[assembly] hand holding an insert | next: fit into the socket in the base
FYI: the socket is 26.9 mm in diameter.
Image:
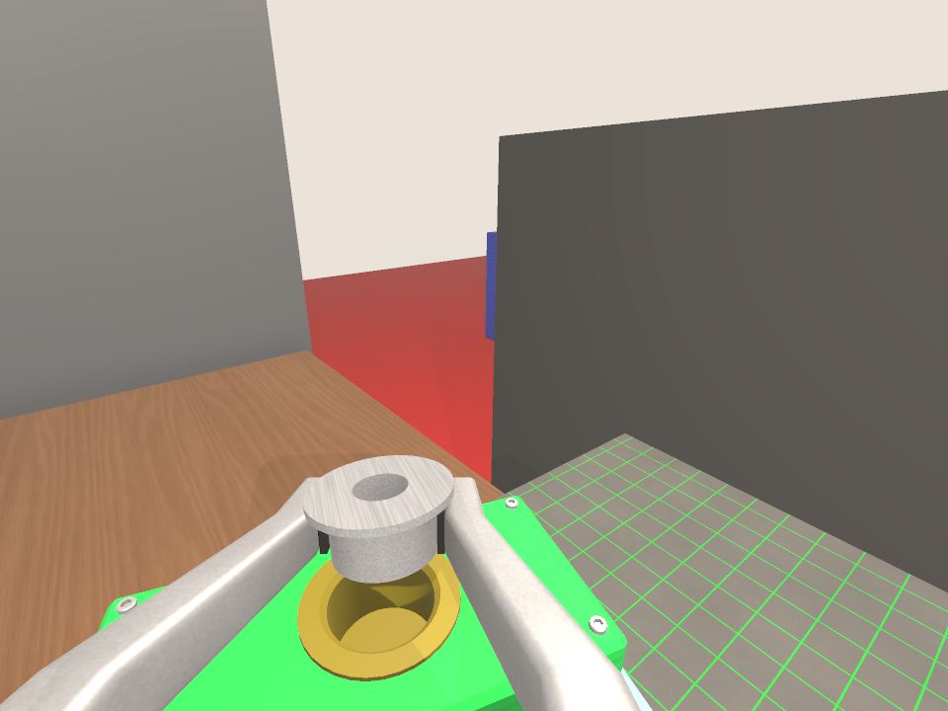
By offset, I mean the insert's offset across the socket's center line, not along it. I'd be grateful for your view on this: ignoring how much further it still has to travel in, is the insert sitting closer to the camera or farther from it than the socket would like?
farther
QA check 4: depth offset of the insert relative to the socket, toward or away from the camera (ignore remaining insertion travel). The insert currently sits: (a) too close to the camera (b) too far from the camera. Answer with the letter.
b
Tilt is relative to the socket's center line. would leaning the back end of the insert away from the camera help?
no
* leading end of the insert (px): [386, 546]
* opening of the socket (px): [381, 595]
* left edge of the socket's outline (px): [326, 606]
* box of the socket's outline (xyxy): [326, 554, 434, 647]
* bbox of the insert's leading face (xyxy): [331, 516, 439, 583]
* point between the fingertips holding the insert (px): [390, 498]
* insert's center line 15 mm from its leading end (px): [380, 491]
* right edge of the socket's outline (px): [433, 585]
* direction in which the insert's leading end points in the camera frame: [0.06, 0.98, 0.20]
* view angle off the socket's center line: 42°
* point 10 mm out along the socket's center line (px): [378, 565]
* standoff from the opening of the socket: 12.0 mm
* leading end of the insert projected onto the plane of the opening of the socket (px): [389, 582]
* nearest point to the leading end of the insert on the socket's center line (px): [377, 559]
